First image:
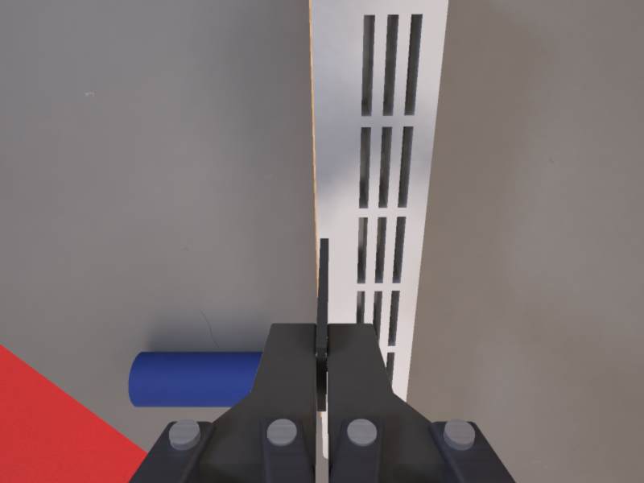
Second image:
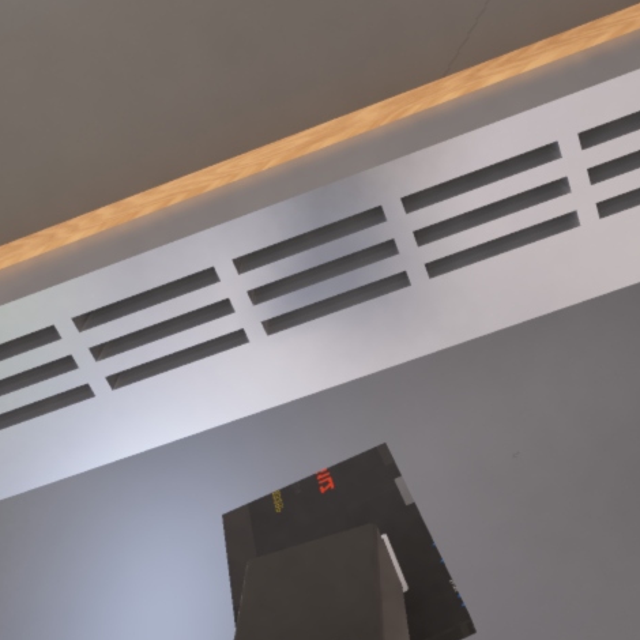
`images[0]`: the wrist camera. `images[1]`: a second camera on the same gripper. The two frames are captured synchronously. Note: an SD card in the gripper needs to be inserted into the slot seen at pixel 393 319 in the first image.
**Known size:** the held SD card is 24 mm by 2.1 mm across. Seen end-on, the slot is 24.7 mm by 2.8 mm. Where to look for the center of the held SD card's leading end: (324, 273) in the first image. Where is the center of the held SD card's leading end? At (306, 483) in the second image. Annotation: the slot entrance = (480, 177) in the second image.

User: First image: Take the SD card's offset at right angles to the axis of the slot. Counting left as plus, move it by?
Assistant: -18.6 mm
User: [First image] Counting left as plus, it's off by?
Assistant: 18.6 mm
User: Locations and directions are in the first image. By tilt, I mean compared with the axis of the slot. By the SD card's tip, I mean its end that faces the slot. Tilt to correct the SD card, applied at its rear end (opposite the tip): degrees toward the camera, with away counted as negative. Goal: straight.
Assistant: 10.4°
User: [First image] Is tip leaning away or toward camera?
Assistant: toward
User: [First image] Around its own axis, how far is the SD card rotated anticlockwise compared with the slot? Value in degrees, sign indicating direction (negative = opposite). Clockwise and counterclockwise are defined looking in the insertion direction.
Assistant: -1.0
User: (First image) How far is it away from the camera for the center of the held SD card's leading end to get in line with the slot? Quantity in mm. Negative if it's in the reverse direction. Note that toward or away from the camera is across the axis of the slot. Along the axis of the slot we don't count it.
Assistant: 39.9
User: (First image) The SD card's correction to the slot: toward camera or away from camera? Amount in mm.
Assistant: Away from camera, 39.9 mm.
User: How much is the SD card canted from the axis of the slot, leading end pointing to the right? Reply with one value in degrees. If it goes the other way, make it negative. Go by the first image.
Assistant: 2.9
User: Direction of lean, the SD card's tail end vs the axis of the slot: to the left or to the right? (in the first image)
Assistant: Left
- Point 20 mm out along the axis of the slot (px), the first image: (402, 361)
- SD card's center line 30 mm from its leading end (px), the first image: (321, 373)
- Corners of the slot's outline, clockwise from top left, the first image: (391, 290), (400, 290), (395, 346), (387, 346)
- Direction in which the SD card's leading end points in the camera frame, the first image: [0.02, -0.65, 0.76]
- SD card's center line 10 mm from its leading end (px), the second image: (321, 531)
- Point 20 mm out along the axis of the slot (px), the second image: (512, 223)
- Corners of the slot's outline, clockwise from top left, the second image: (400, 198), (557, 140), (562, 157), (406, 214)
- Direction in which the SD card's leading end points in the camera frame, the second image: [-0.22, -0.34, 0.92]
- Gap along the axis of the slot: 25.7 mm
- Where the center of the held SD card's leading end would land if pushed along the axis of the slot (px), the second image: (308, 382)
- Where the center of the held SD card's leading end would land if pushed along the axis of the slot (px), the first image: (324, 226)
